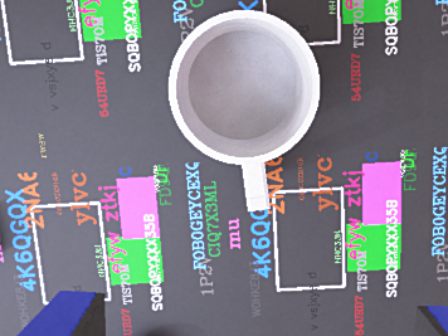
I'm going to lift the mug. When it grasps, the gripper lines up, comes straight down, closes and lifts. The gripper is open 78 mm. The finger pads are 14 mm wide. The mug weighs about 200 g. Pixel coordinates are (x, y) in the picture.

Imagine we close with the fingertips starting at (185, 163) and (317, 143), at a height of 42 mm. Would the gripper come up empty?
No
